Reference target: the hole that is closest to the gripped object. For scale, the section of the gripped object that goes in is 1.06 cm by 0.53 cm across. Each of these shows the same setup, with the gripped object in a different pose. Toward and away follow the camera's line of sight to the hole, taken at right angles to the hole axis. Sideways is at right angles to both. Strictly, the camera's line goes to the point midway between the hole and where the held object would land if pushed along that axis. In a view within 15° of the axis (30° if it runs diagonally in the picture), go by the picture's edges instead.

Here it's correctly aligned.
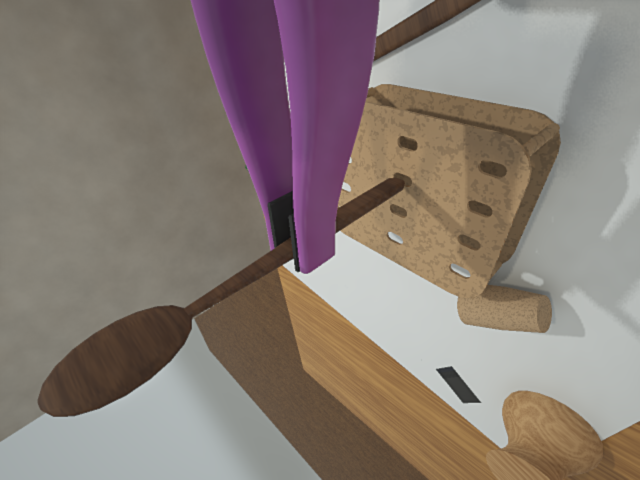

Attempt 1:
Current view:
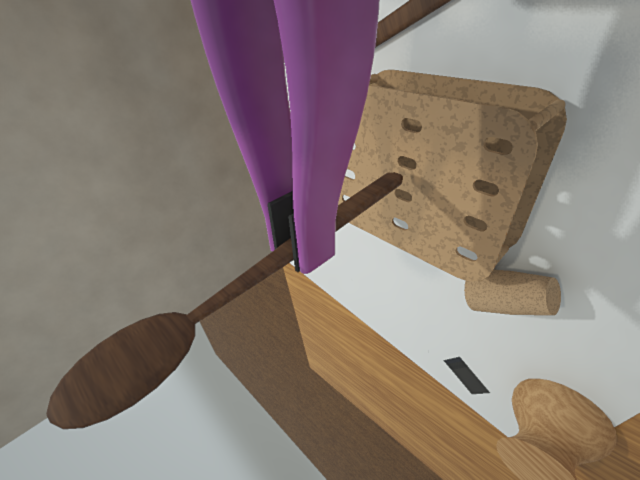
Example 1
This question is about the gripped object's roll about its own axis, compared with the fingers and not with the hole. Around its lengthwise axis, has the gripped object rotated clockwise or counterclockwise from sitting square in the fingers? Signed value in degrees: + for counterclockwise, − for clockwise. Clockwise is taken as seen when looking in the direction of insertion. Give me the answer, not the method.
0
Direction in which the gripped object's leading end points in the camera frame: [0.70, -0.50, 0.51]

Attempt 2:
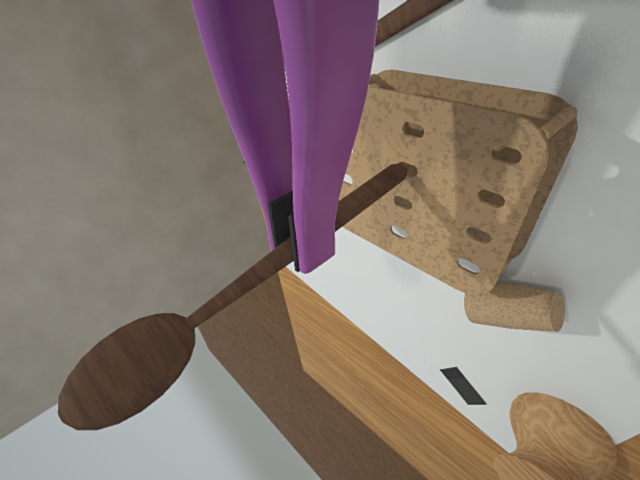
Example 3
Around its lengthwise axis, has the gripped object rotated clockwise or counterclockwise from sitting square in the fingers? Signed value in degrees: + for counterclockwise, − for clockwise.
-18
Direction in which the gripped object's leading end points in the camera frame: [0.72, -0.54, 0.43]

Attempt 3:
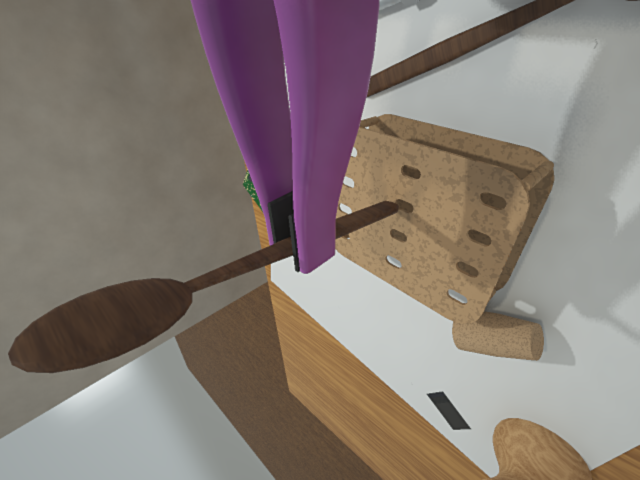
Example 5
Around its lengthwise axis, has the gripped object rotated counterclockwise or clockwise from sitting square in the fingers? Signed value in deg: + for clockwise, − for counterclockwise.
0
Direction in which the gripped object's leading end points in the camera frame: [0.69, -0.28, 0.67]

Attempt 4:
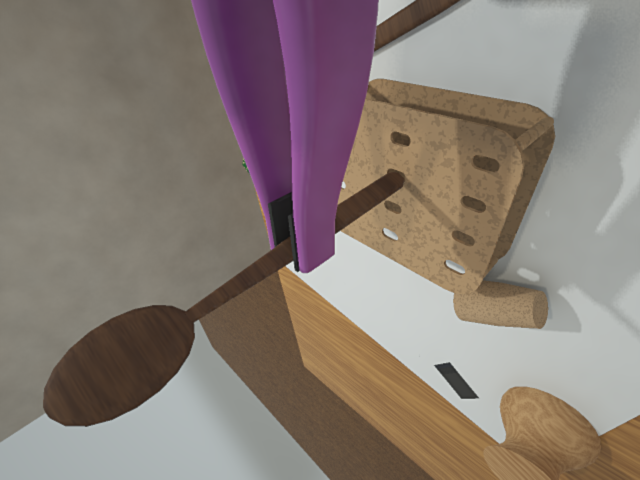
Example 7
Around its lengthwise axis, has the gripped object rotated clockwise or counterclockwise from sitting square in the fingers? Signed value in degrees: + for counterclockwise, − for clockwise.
-25
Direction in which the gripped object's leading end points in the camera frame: [0.71, -0.49, 0.51]

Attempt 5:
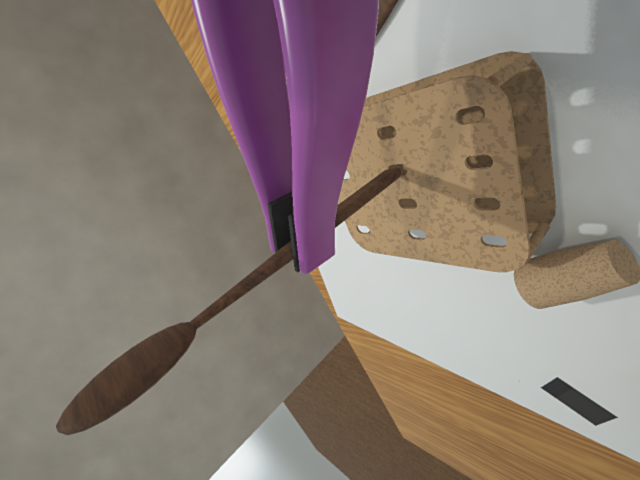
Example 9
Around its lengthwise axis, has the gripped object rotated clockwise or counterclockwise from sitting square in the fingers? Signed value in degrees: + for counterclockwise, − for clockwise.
23
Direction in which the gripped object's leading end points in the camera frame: [0.68, -0.54, 0.50]

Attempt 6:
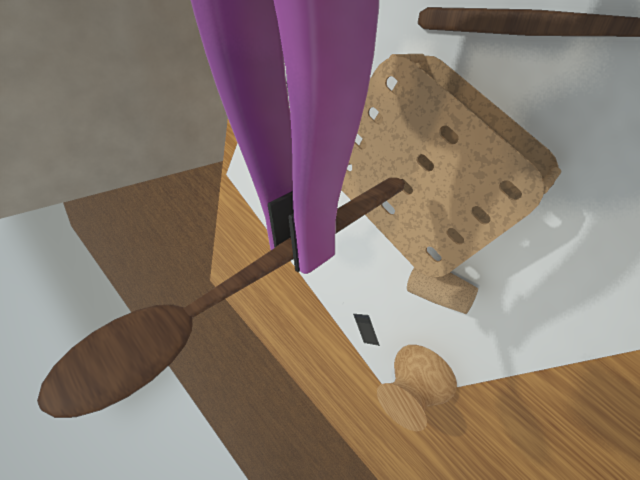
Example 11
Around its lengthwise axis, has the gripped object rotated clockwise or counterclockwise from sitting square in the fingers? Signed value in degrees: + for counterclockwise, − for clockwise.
-4
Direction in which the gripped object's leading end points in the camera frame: [0.71, -0.46, 0.53]
